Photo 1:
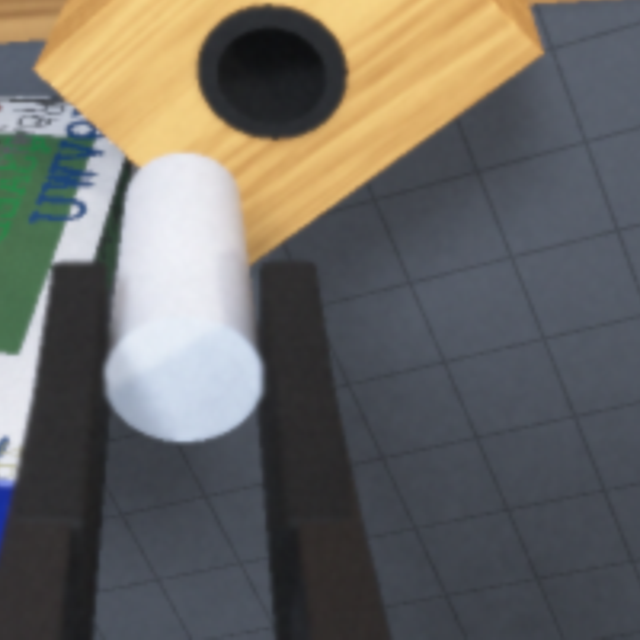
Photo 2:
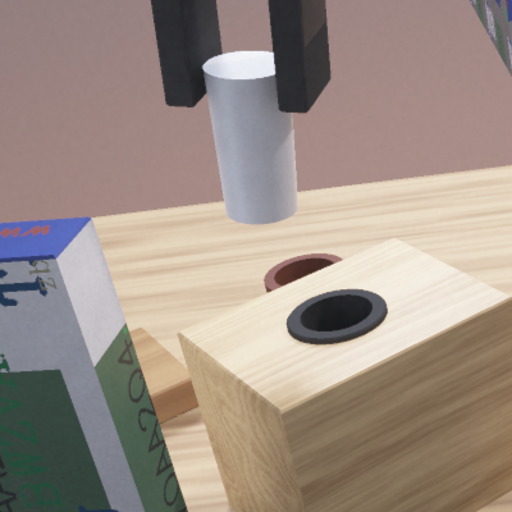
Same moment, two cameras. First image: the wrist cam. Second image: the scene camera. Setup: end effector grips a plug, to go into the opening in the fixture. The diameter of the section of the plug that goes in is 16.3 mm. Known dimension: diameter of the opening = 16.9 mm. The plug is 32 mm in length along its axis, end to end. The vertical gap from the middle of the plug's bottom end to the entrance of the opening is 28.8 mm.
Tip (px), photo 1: (183, 202)
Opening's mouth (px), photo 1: (271, 76)
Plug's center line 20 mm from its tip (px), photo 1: (183, 303)
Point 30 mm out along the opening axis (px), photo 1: (257, 190)
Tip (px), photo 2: (262, 208)
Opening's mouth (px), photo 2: (336, 312)
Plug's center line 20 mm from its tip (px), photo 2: (252, 122)
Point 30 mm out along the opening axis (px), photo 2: (309, 194)
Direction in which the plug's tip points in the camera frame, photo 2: [-0.02, 0.86, 0.52]
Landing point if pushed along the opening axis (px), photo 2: (290, 322)
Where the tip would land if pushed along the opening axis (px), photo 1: (206, 92)
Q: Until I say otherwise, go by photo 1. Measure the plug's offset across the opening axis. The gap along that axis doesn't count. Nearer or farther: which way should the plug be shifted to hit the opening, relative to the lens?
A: Nearer
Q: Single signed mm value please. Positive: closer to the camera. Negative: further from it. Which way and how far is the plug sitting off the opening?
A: -4.8
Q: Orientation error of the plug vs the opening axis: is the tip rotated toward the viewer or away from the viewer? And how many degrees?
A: 1.0° away
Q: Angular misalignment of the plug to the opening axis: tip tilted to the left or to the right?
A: Left
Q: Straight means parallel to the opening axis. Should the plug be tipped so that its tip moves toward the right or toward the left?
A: Its tip should move toward the right.
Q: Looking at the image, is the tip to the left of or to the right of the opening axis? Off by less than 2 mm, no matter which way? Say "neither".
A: Left
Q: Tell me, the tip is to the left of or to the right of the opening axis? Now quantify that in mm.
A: 9.4 mm left
